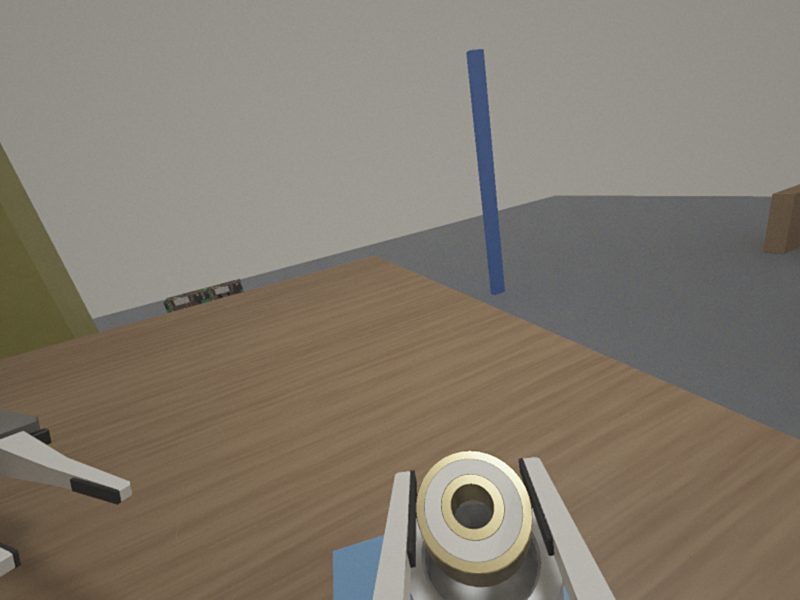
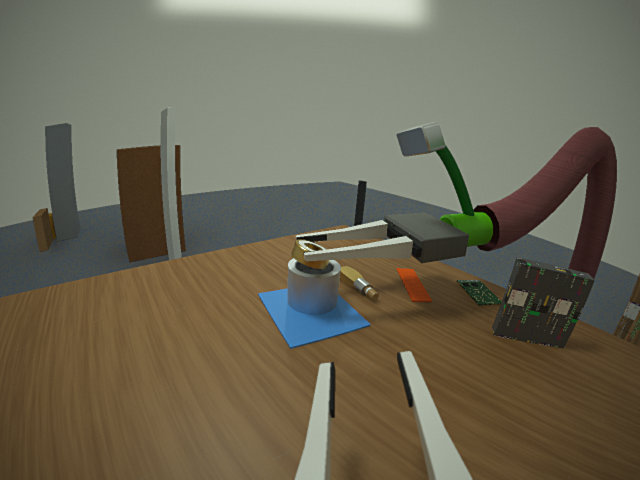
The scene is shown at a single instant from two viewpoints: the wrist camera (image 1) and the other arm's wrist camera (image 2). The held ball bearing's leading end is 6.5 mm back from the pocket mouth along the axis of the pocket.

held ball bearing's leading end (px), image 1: (474, 521)
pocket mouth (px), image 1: (478, 550)
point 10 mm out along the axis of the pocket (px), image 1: (475, 529)
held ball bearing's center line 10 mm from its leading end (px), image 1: (472, 509)
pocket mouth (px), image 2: (314, 265)
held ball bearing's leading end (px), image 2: (309, 259)
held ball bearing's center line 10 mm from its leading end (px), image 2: (312, 250)
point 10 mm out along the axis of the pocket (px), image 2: (315, 256)
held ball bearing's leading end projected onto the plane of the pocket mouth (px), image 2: (308, 265)
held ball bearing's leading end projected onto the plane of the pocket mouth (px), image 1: (476, 534)
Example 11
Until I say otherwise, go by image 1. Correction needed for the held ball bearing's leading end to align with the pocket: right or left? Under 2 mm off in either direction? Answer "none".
none
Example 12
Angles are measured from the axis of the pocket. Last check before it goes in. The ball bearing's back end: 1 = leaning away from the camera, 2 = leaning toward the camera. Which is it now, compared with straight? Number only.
2
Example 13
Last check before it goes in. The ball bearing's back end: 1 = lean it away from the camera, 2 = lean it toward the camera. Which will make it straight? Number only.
1
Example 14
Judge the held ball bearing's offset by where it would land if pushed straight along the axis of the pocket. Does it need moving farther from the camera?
No.
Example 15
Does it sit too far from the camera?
Yes.
